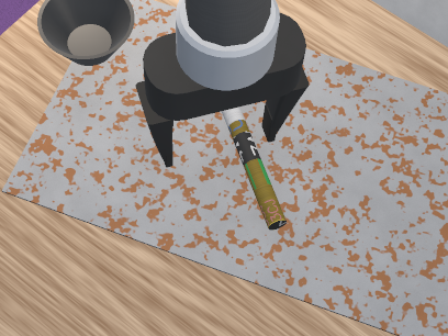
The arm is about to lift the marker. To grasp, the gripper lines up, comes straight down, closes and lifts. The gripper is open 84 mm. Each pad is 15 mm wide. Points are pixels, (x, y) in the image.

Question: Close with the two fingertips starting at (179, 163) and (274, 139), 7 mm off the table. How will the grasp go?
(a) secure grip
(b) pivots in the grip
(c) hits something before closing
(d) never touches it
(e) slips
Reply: a
